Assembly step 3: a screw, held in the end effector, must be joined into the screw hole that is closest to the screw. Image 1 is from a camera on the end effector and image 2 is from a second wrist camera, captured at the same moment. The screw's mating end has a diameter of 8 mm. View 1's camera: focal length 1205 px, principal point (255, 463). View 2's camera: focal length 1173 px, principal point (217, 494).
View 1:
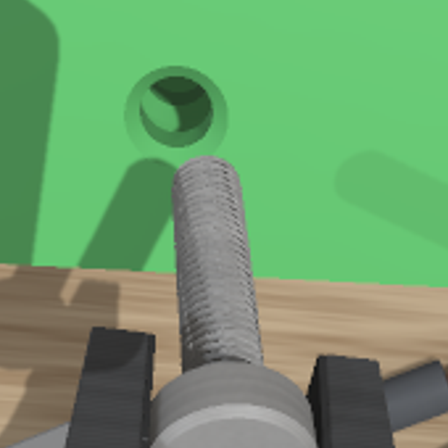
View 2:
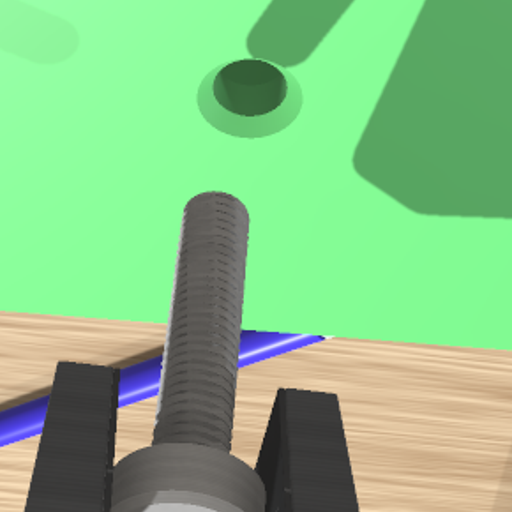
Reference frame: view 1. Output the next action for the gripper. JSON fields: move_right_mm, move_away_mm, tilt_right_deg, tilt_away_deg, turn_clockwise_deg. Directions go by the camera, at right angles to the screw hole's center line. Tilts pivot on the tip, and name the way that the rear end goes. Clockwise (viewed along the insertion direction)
{"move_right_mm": -3.5, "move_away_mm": -0.5, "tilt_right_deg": -2, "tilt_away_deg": -9, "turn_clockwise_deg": 0}
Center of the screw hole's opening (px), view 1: (176, 117)
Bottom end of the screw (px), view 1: (206, 184)
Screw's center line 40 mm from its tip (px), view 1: (228, 428)
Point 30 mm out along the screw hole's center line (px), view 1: (173, 220)
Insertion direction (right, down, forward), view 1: [-0.04, -0.59, 0.80]
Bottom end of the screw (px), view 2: (216, 216)
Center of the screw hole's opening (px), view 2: (249, 99)
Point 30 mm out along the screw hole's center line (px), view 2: (243, 296)
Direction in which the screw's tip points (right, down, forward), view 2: [0.07, -0.80, 0.59]
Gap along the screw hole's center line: 19.1 mm
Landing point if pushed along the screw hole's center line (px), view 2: (221, 94)
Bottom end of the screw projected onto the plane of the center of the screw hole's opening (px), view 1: (204, 122)
